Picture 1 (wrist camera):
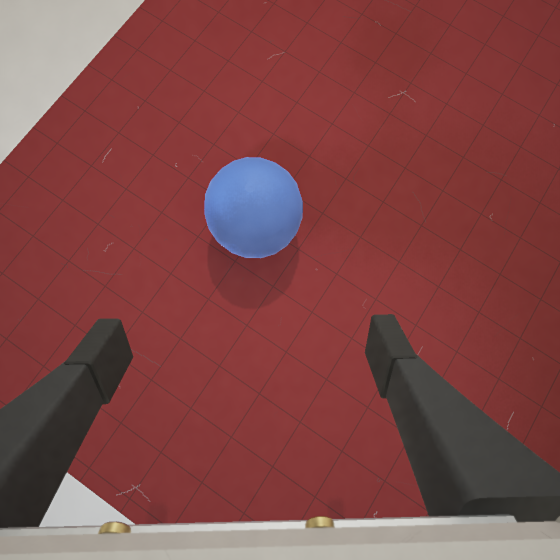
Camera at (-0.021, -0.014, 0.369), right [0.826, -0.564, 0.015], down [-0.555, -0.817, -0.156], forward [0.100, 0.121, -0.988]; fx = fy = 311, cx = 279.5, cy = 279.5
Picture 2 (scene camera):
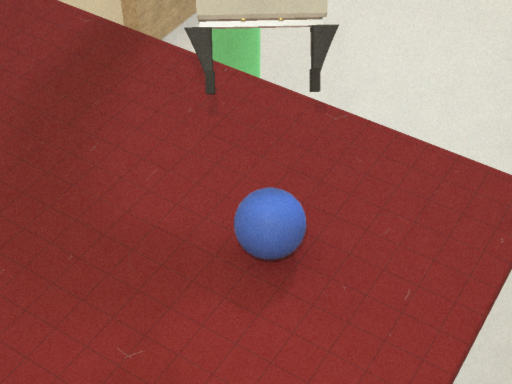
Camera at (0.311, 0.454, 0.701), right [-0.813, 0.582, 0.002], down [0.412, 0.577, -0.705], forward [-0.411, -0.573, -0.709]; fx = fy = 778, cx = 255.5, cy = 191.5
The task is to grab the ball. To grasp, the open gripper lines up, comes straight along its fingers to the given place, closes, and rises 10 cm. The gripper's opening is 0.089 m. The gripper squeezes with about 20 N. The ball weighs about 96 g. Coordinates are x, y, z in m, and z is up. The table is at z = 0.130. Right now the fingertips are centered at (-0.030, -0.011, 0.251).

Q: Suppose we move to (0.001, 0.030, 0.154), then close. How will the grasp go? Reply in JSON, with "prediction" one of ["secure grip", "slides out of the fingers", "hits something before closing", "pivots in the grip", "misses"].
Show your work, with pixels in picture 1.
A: Open fingertips: (202, 260) and (328, 258)
Their height above the table: 0.024 m
Way in: clear.
The fingers overlap it by 0.010 m from their tips.
They meet a corner or a slope.
That's too steep for friction to hold.
Answer: {"prediction": "slides out of the fingers"}

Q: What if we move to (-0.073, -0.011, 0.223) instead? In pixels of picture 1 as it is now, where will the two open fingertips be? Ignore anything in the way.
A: (73, 391) and (273, 387)

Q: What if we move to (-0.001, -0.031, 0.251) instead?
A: (224, 337) and (461, 333)

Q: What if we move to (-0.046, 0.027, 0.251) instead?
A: (40, 278) and (274, 275)

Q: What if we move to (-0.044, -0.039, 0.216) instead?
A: (168, 403) and (357, 399)

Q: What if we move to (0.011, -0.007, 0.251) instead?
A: (215, 268) and (444, 265)

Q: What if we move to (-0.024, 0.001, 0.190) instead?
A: (177, 311) and (332, 309)

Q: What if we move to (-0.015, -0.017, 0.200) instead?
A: (203, 328) and (369, 326)
